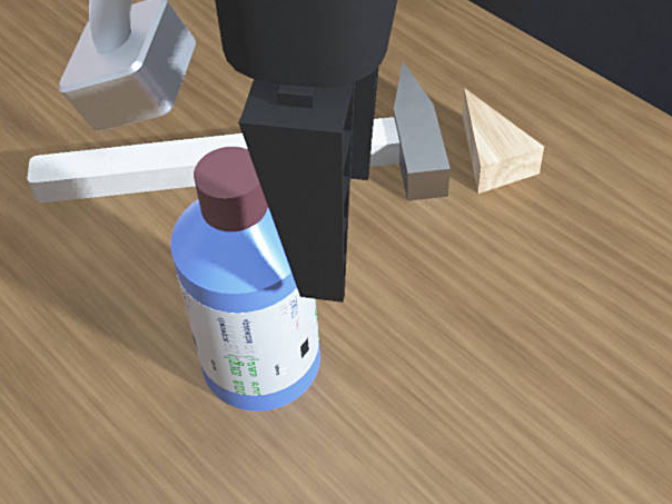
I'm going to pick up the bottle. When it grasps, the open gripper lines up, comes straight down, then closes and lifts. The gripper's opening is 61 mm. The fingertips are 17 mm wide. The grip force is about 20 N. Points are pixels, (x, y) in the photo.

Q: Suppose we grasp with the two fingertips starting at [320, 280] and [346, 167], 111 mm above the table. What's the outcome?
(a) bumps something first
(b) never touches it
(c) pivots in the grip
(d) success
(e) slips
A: b
